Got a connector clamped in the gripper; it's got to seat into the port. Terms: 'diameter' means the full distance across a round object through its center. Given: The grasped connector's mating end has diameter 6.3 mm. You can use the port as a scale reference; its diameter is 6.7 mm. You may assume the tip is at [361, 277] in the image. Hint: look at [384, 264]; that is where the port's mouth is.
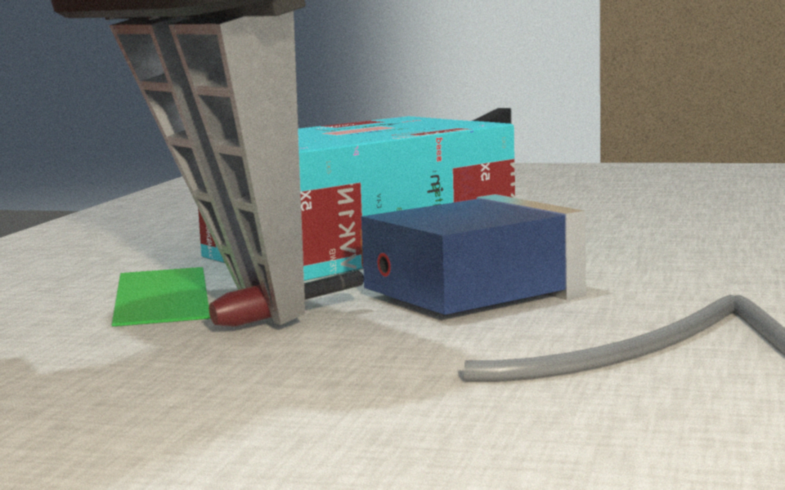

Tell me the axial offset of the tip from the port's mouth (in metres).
0.0111 m
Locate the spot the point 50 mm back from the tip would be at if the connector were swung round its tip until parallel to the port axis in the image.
[244, 298]
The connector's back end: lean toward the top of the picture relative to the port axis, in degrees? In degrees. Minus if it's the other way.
-3
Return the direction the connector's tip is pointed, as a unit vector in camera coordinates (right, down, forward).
[0.86, -0.20, 0.47]
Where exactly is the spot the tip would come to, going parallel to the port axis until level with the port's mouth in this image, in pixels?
[385, 273]
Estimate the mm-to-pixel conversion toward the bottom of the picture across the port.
2.6
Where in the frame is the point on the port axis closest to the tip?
[359, 268]
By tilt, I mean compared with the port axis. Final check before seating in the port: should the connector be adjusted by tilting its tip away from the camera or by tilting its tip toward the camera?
It should be adjusted by tilting its tip 4° away from the camera.
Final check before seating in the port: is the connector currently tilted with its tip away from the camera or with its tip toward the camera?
It is tilted with its tip 4° toward the camera.
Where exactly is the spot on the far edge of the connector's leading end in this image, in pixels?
[358, 277]
